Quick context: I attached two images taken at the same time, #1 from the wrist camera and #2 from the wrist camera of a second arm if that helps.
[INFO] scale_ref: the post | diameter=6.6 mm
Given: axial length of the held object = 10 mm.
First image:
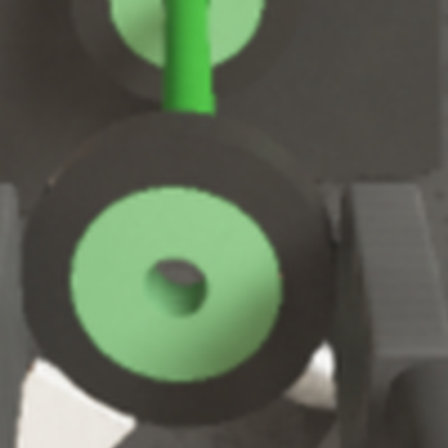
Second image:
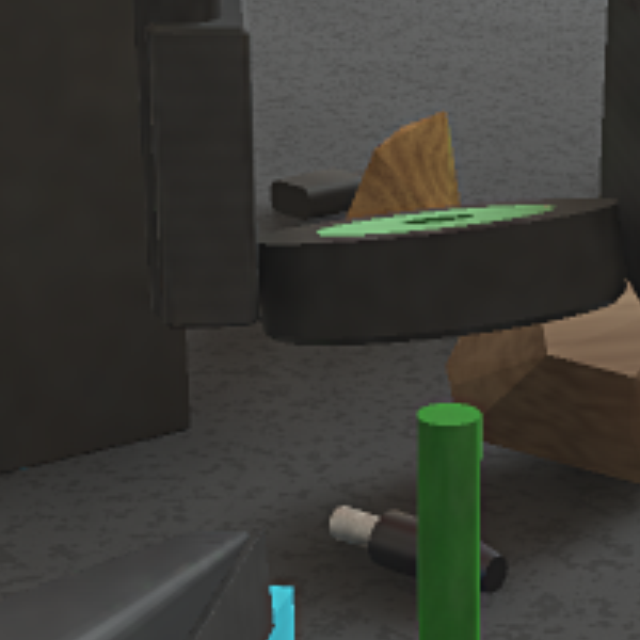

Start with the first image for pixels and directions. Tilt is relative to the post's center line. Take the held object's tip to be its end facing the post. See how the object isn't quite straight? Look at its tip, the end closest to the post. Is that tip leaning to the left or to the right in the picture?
Right

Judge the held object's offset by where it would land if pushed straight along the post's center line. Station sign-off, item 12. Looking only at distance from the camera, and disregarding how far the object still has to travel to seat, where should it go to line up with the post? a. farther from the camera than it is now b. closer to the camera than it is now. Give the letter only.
b

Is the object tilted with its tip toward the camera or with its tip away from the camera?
It's tilted 11.8° with its tip away from the camera.

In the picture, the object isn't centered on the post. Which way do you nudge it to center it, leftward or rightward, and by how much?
Rightward, 0.6 mm

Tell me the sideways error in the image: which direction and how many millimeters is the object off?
Left, 0.6 mm

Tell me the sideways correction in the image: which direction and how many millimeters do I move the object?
Right, 0.6 mm
